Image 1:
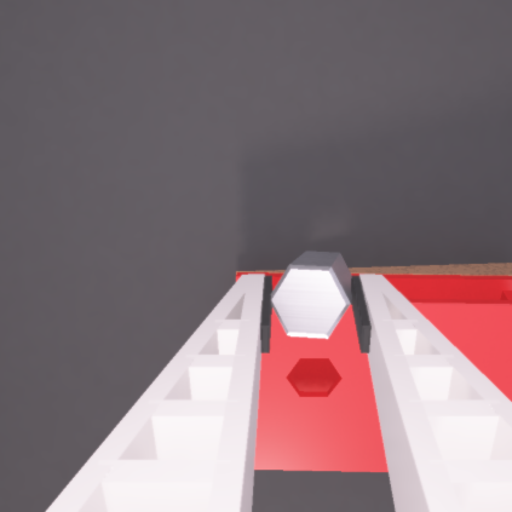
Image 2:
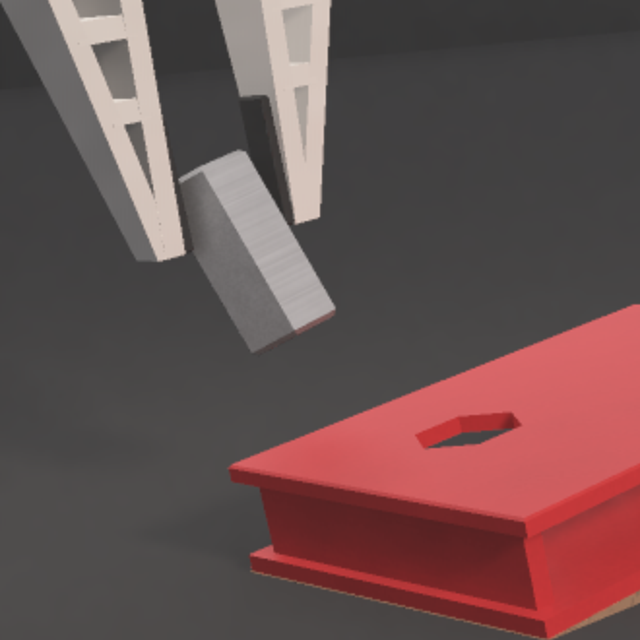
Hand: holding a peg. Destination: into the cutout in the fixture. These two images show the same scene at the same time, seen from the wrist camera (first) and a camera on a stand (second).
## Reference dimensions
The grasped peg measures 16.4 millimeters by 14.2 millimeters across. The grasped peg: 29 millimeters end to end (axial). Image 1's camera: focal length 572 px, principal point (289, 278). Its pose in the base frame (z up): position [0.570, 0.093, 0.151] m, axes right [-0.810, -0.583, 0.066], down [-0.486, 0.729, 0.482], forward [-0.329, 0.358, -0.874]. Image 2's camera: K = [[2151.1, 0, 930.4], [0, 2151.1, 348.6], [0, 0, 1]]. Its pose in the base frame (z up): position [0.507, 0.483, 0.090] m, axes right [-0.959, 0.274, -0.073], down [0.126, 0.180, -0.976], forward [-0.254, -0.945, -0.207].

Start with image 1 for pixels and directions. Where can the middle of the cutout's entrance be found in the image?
(314, 378)
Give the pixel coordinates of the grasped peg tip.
(322, 280)
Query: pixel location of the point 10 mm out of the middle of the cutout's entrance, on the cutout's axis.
(314, 400)
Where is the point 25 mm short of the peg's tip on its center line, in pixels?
(310, 298)
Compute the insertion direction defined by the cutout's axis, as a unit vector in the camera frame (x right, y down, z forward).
[0.03, -0.48, 0.88]
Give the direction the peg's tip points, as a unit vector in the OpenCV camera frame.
[0.15, -0.14, 0.98]
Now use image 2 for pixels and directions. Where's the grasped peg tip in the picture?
(296, 335)
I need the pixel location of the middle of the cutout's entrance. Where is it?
(468, 430)
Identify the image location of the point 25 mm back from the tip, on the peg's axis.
(214, 194)
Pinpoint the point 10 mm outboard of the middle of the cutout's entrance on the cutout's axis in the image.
(455, 364)
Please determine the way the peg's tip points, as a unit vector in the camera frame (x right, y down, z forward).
[0.47, 0.87, 0.13]
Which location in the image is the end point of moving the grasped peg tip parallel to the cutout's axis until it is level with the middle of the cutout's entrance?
(311, 404)
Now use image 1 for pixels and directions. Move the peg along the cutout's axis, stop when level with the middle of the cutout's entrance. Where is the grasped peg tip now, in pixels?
(321, 259)
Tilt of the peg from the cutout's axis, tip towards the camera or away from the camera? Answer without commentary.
Away
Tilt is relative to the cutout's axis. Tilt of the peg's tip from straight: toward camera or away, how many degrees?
Away, 21°
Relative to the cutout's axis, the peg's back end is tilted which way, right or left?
Left
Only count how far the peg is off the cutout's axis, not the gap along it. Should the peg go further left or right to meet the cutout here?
left
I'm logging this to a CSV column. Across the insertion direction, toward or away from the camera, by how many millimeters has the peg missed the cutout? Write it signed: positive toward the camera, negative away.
39
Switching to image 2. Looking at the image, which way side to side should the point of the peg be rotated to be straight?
Left
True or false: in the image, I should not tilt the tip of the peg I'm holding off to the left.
False
